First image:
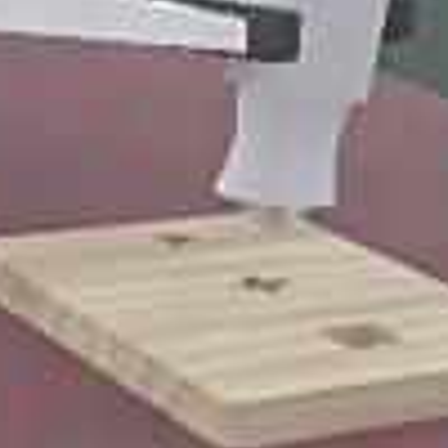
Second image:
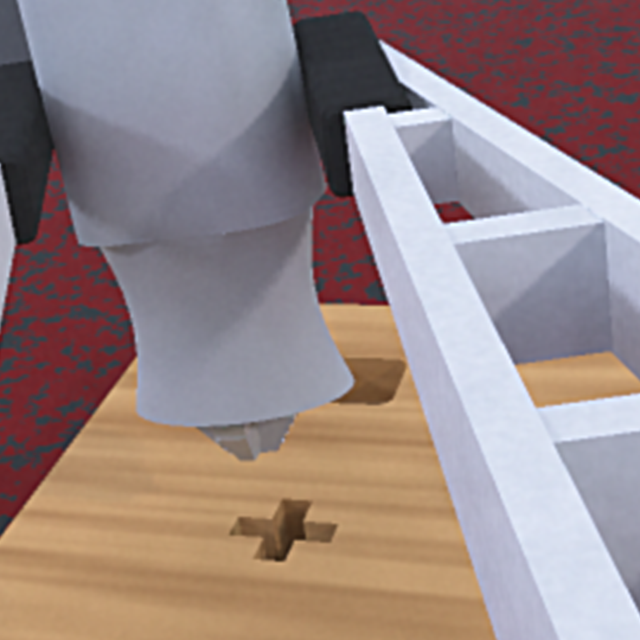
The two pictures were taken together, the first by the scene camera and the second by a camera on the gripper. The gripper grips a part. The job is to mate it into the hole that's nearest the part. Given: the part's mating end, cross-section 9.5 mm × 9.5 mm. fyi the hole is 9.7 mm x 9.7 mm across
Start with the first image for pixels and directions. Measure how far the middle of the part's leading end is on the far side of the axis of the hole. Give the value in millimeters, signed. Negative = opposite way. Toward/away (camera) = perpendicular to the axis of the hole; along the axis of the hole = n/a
1.3

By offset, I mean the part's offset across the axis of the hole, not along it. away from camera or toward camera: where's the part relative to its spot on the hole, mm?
away from camera, 1.3 mm

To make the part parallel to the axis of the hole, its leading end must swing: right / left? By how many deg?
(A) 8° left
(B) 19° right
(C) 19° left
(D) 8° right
D

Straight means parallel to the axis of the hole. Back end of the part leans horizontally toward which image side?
Right

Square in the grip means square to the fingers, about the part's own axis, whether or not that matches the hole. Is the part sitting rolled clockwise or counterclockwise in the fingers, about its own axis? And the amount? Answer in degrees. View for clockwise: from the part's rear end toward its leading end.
Clockwise, 20°

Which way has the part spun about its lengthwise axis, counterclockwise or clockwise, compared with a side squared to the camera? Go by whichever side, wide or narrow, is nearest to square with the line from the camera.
Counterclockwise
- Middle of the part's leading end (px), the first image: (269, 227)
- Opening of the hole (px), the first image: (262, 284)
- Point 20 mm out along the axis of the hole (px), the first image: (268, 159)
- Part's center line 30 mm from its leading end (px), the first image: (306, 39)
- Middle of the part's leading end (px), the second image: (255, 449)
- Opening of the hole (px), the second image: (283, 529)
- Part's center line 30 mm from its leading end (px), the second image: (181, 130)
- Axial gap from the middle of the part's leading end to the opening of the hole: 8.9 mm
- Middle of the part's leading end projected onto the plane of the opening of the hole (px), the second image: (268, 533)
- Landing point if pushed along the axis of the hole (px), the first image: (266, 281)

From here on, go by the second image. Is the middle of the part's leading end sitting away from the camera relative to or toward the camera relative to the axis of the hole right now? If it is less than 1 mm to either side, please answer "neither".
neither
